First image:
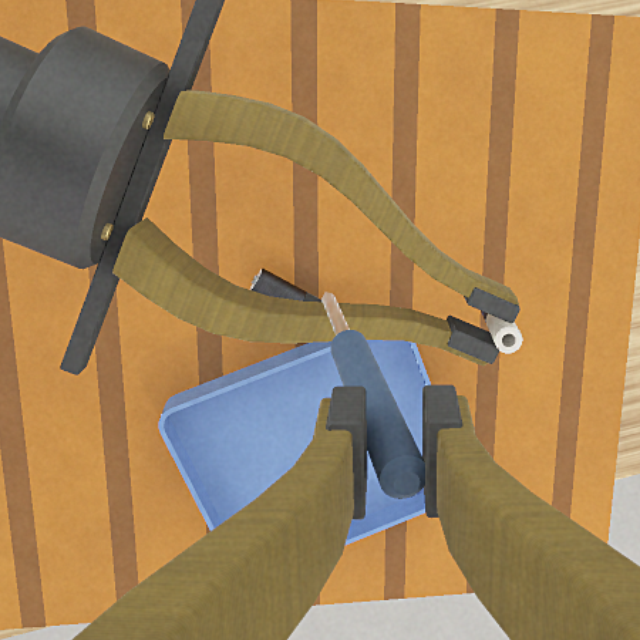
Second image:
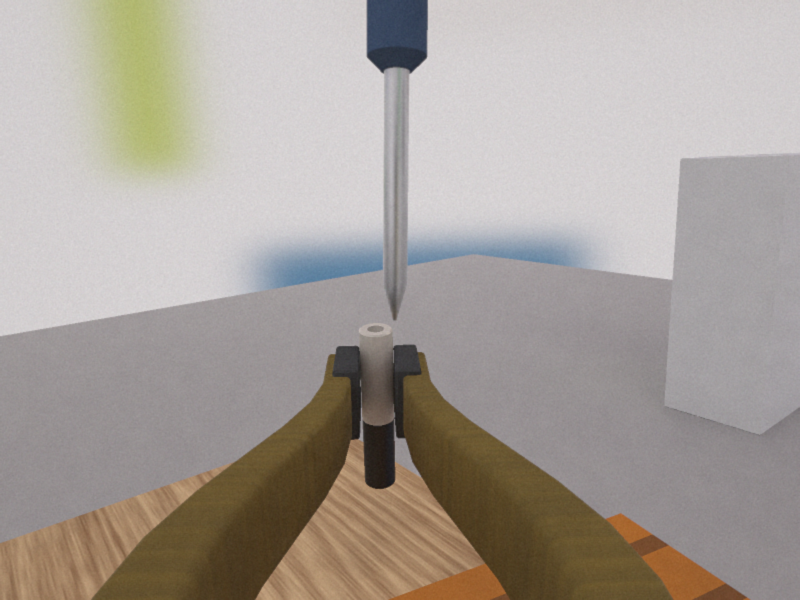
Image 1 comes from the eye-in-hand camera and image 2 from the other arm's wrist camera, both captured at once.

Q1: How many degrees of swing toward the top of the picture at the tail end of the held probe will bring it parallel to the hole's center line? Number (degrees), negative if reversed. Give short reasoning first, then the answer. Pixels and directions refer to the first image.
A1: Tip at [325, 292]
50 mm back along its center line: [358, 370]
If it were straight, that would be at [307, 342]
The difference has a component of 30.2 px toward the bottom of the picture
At about 4.48 px/mm, that's 30.2 / 4.48 = 6.7 mm
Its tail end leans asin(6.7 / 50) = 8° that way, so its tip points toward the top of the picture
So: 8
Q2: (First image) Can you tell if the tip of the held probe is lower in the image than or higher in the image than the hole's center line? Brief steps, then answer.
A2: Tip at [325, 292], hole at [508, 340]
Gap along the axis ≈ 25.6 mm
Pushed straight in, it lands at [332, 274]
Its miss has a component of 68.7 px toward the top of the picture
Scale that way ≈ 3.19 px/mm
Offset = 68.7 / 3.19 = 21.5 mm
So: higher
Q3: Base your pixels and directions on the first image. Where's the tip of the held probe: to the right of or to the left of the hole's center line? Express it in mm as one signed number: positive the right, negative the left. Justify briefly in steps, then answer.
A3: Tip at [325, 292], hole at [508, 340]
Gap along the axis ≈ 25.6 mm
Pushed straight in, it lands at [332, 274]
Its miss has a component of 175.9 px to the left
Scale that way ≈ 3.28 px/mm
Offset = 175.9 / 3.28 = 53.6 mm
So: -53.6
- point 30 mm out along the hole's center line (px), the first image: [523, 369]
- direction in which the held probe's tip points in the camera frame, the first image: [-0.27, -0.37, 0.89]
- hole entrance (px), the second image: [375, 328]
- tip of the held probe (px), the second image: [394, 320]
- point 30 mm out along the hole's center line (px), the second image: [372, 212]
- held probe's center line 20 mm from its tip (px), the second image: [395, 181]
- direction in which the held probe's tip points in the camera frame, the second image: [-0.01, 0.99, 0.10]
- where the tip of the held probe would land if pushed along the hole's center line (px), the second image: [397, 466]
